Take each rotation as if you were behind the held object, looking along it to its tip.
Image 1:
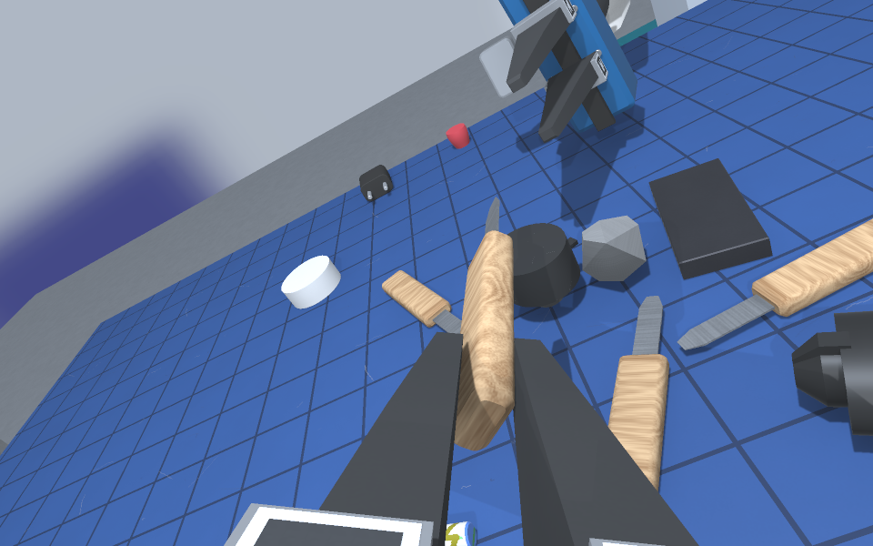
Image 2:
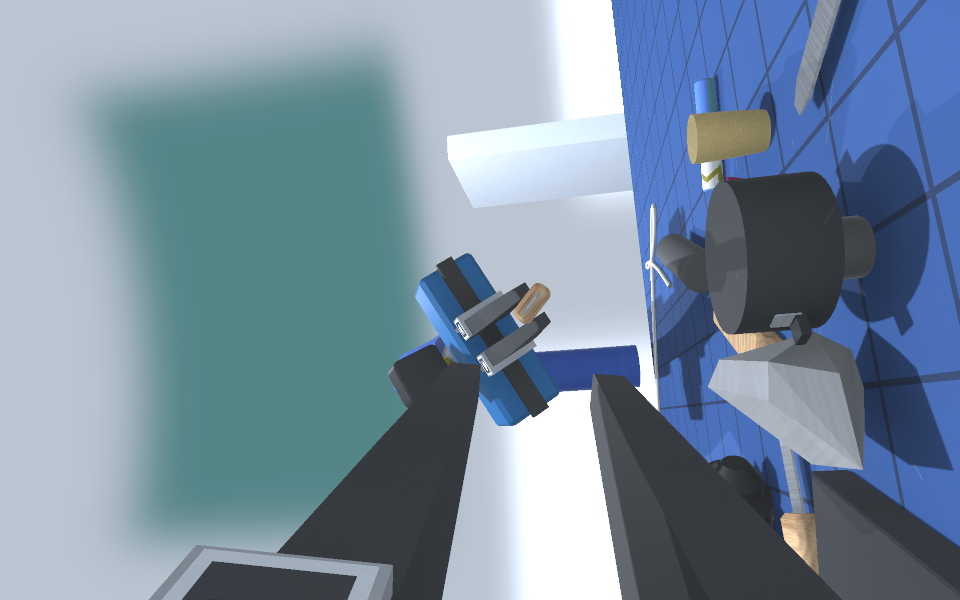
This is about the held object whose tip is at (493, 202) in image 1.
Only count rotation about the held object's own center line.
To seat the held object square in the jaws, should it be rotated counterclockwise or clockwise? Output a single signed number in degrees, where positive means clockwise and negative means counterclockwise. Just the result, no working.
-19

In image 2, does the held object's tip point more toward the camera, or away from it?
Toward

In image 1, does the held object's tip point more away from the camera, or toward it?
Away

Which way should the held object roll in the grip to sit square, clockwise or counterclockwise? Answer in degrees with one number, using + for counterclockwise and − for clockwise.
19
